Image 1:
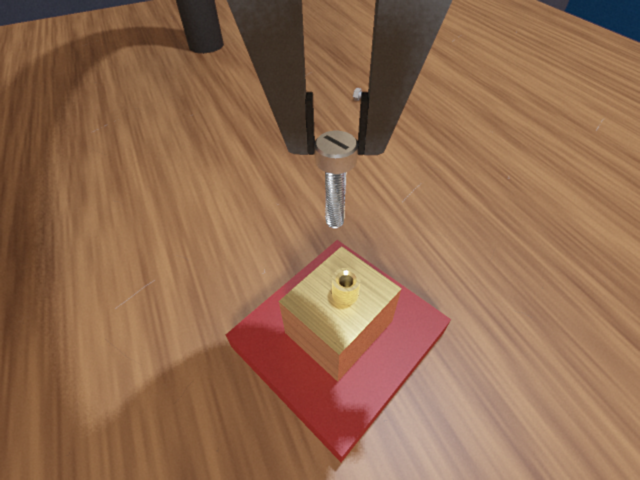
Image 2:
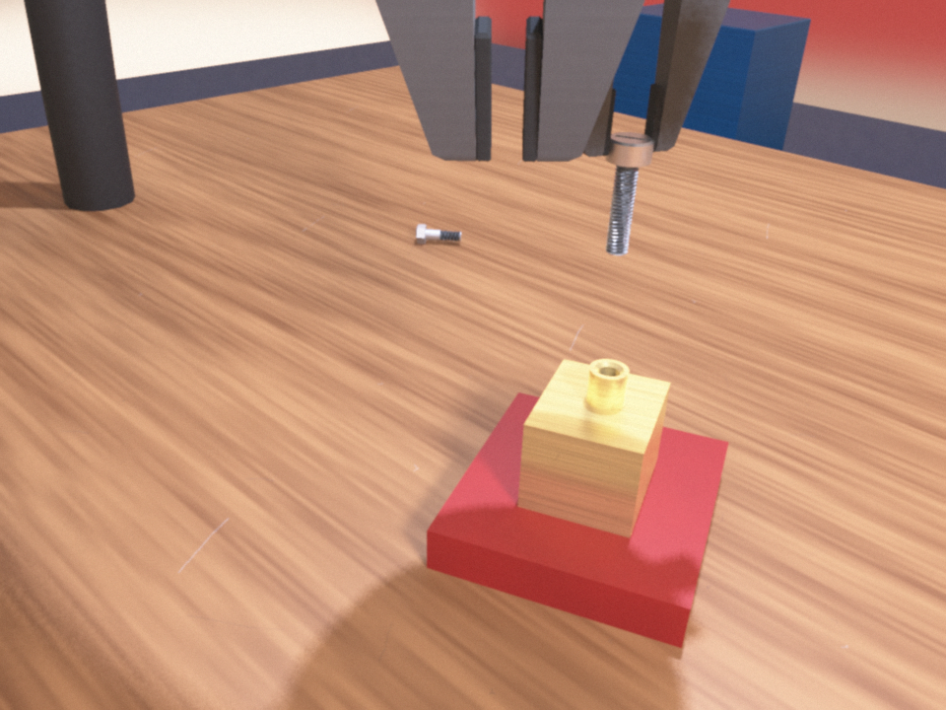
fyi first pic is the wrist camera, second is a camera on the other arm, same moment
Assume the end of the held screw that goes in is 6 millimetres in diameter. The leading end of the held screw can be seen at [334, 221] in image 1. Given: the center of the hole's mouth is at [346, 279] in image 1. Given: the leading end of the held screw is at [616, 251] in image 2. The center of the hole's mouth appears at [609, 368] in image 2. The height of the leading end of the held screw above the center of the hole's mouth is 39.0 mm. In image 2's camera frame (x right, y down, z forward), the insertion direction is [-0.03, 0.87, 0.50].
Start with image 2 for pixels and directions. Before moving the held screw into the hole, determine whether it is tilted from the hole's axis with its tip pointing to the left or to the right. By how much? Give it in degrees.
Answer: 0°
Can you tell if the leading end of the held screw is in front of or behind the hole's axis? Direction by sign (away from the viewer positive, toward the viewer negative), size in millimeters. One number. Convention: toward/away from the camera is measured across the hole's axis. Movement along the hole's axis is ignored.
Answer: -6.0
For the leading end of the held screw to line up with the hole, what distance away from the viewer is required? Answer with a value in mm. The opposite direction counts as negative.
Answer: 6.0
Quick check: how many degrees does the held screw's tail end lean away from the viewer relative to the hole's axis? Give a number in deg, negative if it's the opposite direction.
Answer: 0
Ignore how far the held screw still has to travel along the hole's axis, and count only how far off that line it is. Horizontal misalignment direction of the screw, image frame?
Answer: left
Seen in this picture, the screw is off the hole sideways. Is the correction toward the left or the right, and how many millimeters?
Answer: Toward the right, 2.2 mm
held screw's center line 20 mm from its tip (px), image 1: [335, 173]
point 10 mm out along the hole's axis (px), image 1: [347, 265]
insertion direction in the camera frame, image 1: [0.02, 0.64, 0.77]
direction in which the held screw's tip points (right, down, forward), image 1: [0.02, 0.63, 0.77]
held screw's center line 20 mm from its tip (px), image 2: [625, 178]
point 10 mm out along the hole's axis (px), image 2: [613, 338]
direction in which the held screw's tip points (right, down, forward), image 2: [-0.03, 0.86, 0.50]
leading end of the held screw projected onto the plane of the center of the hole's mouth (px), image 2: [600, 378]
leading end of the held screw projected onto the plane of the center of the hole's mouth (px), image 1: [333, 287]
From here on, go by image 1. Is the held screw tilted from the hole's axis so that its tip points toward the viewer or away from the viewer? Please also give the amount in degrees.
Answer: 0°
